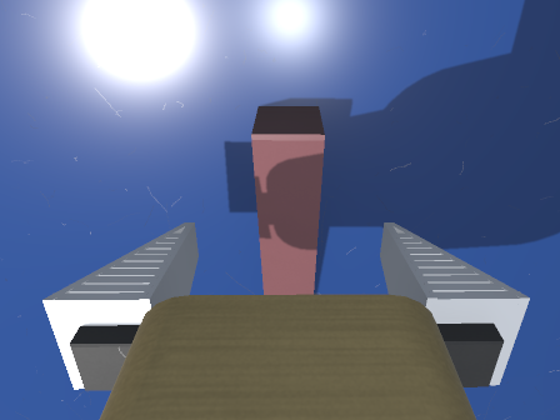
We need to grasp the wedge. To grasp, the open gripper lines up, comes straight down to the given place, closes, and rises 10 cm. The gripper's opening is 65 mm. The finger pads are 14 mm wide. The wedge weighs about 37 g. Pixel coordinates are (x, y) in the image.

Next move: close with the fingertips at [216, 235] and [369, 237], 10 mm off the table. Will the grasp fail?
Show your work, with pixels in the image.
Way in: clear.
The fingers overlap it by 7 mm from their tips.
Width at the pads: 23 mm
Once gripped, the pads press on it head-on.
Weight: about 37 g
Center of mass: [288, 204], 15 mm horizontally from the middle of where it's gripped
The pads can hold that.
Answer: No.
